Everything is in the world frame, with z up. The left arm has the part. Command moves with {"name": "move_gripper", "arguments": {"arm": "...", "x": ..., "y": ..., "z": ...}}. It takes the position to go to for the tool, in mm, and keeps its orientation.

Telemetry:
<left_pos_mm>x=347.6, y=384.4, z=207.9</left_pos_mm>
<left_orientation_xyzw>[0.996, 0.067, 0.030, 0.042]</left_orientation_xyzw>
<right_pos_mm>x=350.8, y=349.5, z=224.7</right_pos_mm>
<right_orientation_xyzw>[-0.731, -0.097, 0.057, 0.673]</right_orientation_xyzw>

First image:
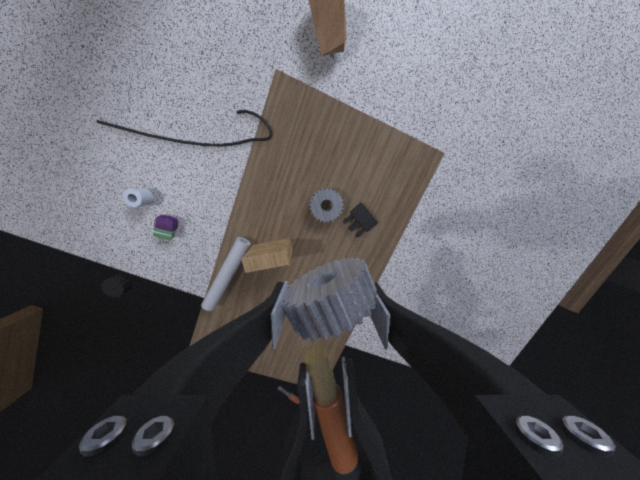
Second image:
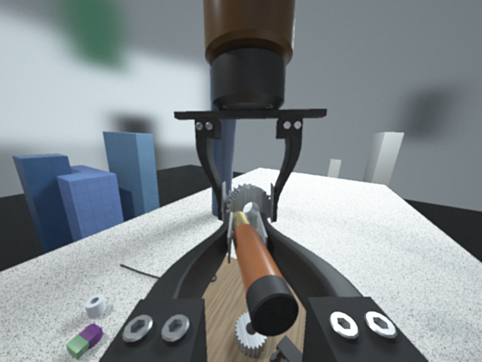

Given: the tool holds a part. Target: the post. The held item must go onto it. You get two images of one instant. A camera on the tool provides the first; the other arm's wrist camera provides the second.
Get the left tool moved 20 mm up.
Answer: {"name": "move_gripper", "arguments": {"arm": "left", "x": 347.6, "y": 384.4, "z": 227.9}}
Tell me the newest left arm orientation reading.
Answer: [0.996, 0.067, 0.030, 0.042]
